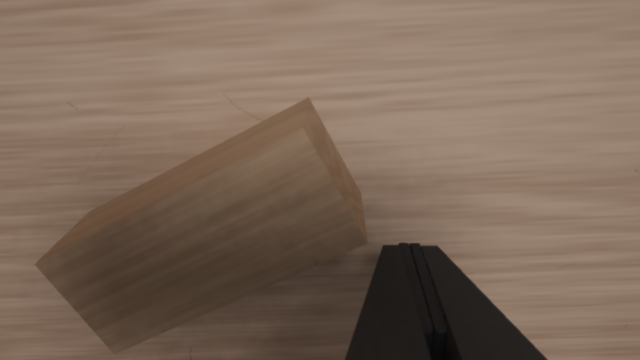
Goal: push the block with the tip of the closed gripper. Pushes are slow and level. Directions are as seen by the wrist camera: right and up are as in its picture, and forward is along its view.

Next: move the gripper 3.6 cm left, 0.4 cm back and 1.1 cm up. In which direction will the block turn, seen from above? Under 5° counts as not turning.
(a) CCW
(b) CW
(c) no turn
a

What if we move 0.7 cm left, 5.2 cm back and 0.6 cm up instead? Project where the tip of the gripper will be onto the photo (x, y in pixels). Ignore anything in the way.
[432, 322]
